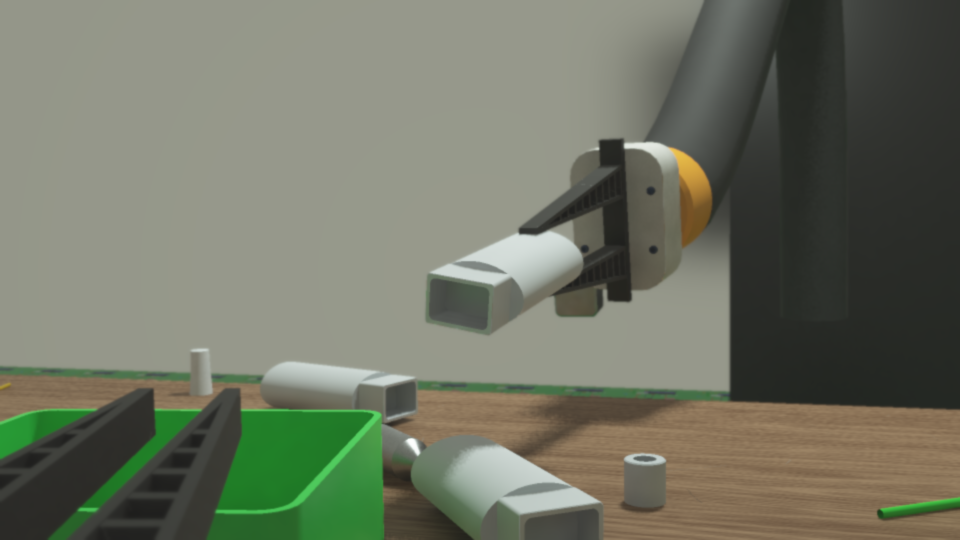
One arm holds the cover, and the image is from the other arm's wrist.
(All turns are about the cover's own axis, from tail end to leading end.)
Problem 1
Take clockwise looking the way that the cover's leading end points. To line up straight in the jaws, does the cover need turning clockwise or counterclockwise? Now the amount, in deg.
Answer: Clockwise, 9°
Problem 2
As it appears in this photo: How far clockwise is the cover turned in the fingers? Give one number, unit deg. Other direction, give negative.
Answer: 9
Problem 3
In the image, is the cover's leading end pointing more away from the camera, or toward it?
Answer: Toward
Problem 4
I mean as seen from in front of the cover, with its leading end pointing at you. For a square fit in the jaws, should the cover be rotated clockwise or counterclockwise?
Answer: Counterclockwise
